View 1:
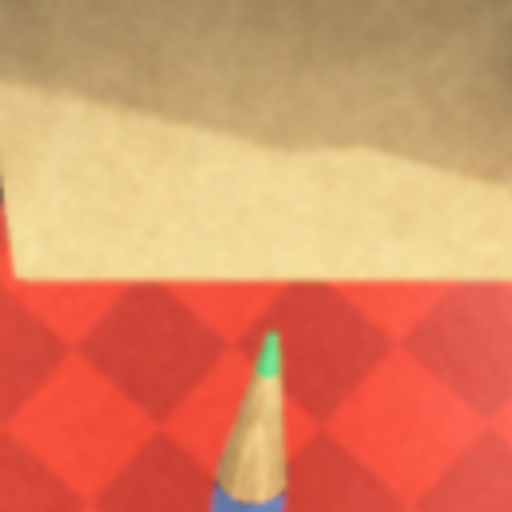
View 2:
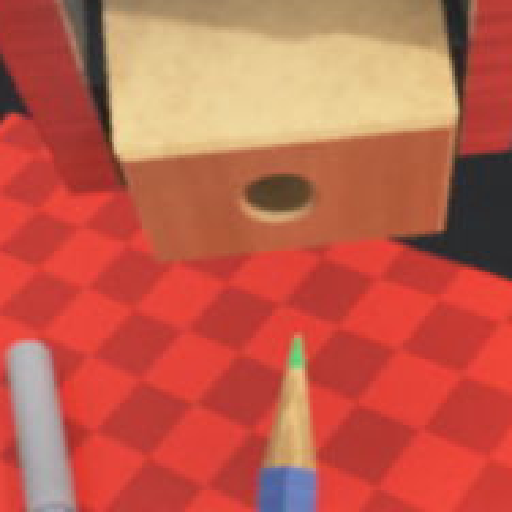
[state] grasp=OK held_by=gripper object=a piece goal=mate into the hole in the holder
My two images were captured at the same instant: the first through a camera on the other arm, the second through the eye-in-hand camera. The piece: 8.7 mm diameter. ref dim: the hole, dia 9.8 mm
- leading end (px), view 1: (273, 332)
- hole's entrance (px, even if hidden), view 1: (258, 196)
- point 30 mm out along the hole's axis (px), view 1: (272, 433)
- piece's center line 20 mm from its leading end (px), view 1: (251, 475)
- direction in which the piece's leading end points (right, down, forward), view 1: [0.14, -0.89, -0.43]
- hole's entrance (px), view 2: (279, 198)
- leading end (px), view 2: (297, 337)
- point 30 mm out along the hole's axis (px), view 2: (302, 400)
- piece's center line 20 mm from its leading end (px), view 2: (289, 475)
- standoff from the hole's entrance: 19.4 mm
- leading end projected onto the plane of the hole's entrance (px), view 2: (283, 211)
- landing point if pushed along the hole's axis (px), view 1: (264, 176)
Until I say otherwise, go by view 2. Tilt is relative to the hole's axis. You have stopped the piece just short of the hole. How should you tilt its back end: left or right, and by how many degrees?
Right, 9°
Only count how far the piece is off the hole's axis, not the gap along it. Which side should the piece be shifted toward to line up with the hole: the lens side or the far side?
the lens side
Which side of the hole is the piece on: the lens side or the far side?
the far side
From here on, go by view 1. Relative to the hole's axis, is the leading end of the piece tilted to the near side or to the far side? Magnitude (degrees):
near side, 1 degree
